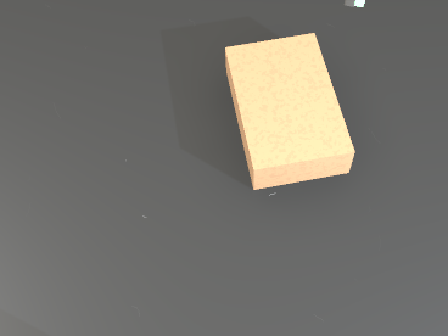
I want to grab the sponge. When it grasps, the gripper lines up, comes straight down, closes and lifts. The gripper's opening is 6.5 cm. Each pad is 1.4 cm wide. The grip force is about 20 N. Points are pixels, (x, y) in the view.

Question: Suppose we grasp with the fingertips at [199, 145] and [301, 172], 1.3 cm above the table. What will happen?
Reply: A finger hits the sponge on the way in.
